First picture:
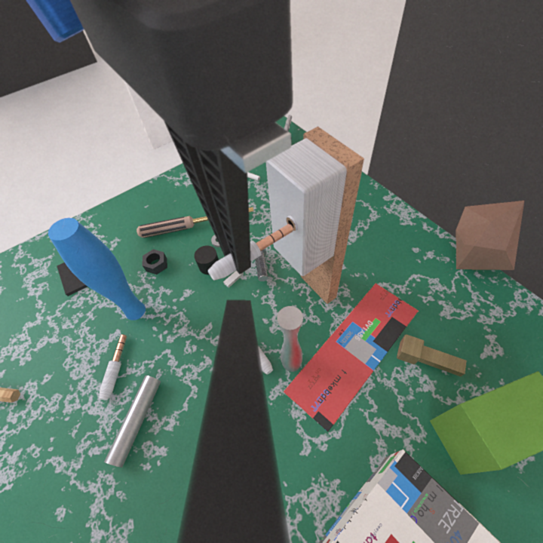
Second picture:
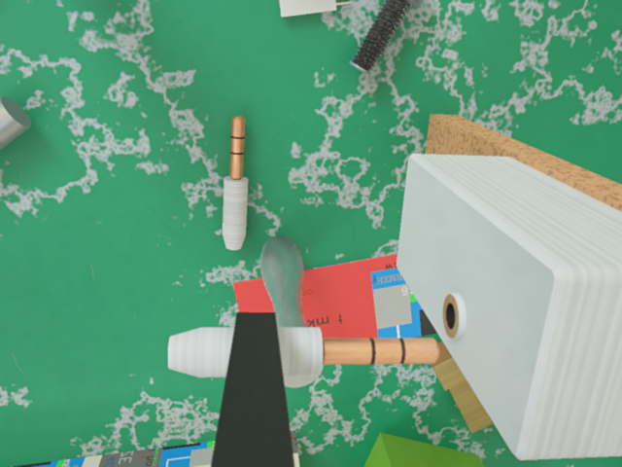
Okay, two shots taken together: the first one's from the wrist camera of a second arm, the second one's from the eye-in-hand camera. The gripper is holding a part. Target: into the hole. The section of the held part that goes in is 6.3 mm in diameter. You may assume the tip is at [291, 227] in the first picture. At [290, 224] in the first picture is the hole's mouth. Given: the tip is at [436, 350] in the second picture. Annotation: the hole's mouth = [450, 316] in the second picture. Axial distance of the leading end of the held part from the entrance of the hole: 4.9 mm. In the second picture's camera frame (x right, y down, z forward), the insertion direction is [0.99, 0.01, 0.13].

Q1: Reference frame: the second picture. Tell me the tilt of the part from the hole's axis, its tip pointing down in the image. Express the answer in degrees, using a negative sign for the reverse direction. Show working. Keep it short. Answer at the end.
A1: Tip at [436, 350]
50 mm back along its center line: [236, 352]
If it were straight, that would be at [236, 353]
The difference has a component of 1.6 px up in the image
At about 4.24 px/mm, that's 1.6 / 4.24 = 0.4 mm
Its rear end leans asin(0.4 / 50) = 0° that way
Answer: 0
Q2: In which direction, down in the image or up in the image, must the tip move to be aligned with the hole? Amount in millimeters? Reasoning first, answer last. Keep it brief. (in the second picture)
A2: Tip at [436, 350], hole at [450, 316]
Gap along the axis ≈ 4.9 mm
Pushed straight in, it lands at [454, 350]
Its miss has a component of 34.4 px down in the image
Scale that way ≈ 3.96 px/mm
Offset = 34.4 / 3.96 = 8.7 mm
Answer: 8.7 mm up
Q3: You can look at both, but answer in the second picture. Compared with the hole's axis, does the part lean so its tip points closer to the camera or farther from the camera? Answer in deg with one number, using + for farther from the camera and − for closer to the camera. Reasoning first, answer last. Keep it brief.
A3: If it were straight, the part would be seen about 71° from end-on
It's seen about 70° from end-on
Its rear end leans 71 - 70 = 1° closer to the camera, so its tip points farther from the camera
Answer: 1
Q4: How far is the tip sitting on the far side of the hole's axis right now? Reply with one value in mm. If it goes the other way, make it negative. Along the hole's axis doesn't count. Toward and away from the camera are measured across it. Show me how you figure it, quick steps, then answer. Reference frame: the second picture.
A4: The second picture: tip at [436, 350], hole at [450, 316]
The first picture: tip at [291, 227], hole at [290, 224]
Let g be the gap along the axis, d the offset away from the second picture's camera, and s the offset downward in the second picture
s ≈ 8.7 mm
In the second picture it looks 3.8 mm out along the axis: 0.94 g + 0.35 d - 0.01 s = 3.8
In the first picture it looks 2.1 mm across the axis (down is positive): 0.91 d + 0.42 s = 2.1
Solving: g = 4.8 mm, d = -1.7 mm
Answer: -1.7
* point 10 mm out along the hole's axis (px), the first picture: [280, 230]
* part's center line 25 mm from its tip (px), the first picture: [262, 244]
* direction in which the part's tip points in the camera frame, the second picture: [0.99, 0.02, 0.14]
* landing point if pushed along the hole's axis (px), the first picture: [296, 224]
